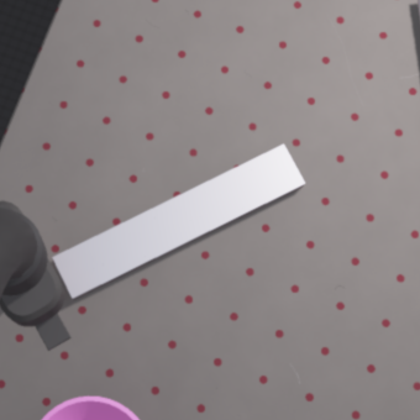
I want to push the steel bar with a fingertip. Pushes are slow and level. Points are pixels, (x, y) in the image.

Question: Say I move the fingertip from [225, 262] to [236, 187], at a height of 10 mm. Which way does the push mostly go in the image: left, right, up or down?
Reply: up

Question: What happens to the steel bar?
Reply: It slides, and turns counterclockwise by about 15° (seen from above).
